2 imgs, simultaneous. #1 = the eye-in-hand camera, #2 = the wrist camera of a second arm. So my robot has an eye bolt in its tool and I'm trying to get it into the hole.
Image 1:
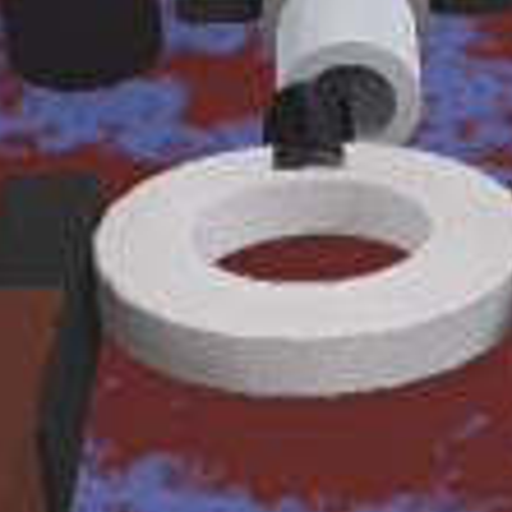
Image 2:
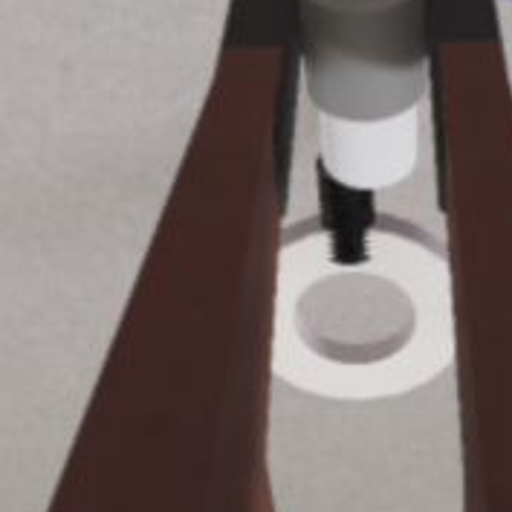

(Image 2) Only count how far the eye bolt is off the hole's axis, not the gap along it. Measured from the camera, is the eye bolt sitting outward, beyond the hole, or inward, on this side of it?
Outward
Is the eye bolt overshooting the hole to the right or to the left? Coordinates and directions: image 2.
left
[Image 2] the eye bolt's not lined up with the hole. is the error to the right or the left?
to the left
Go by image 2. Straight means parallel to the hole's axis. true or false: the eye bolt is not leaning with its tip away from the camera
false
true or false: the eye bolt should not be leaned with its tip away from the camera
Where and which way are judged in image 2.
true
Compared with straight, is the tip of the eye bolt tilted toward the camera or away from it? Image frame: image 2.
The tip is tilted 11° away from the camera.
